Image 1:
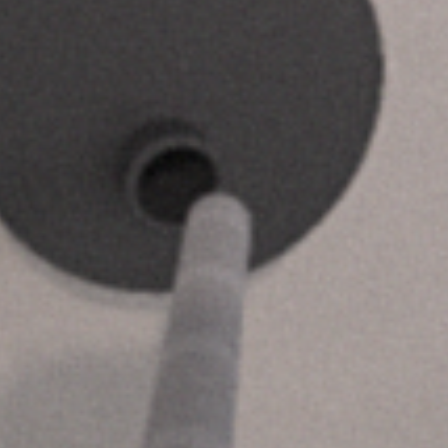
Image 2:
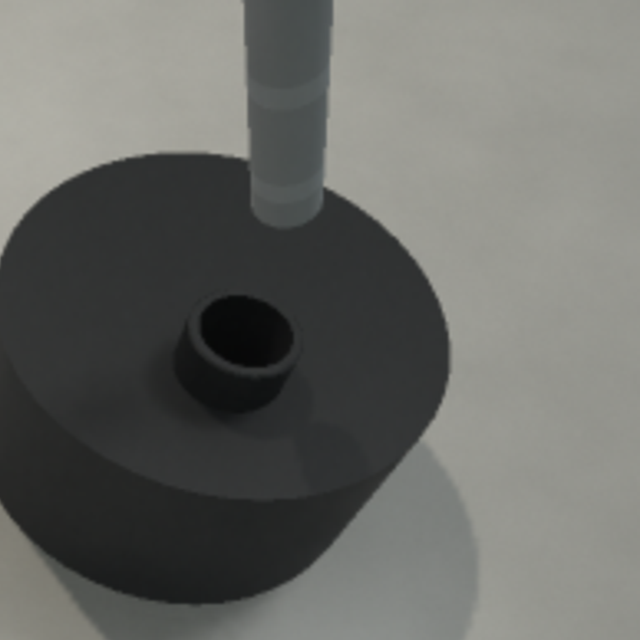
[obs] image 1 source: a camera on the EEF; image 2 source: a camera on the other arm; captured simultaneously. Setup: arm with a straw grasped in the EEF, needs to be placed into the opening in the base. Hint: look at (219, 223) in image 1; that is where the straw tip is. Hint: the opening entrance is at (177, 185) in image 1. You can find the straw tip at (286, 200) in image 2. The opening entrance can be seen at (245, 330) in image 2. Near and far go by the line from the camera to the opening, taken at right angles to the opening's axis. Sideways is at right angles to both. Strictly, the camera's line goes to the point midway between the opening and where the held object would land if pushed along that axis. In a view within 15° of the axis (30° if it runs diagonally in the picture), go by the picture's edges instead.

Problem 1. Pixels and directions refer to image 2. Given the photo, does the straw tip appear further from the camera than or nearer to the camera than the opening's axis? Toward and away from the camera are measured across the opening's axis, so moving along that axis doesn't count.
Further
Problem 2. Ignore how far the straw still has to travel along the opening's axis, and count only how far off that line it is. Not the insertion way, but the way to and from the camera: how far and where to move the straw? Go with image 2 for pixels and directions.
2.6 mm closer to the camera
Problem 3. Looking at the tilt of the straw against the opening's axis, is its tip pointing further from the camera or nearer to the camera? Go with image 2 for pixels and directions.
Further
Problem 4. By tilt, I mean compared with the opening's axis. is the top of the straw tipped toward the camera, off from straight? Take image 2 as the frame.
yes
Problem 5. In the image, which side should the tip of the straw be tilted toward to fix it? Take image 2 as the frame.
Left
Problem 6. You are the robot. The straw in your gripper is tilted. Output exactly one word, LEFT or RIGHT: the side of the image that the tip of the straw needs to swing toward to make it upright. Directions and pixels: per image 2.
LEFT
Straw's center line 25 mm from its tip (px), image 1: (209, 293)
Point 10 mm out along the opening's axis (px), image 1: (192, 205)
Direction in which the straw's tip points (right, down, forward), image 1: [-0.04, -0.30, 0.95]
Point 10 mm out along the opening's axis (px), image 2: (264, 293)
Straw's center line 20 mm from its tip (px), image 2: (287, 111)
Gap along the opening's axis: 27.5 mm
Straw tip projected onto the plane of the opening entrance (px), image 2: (234, 313)
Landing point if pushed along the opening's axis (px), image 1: (177, 165)
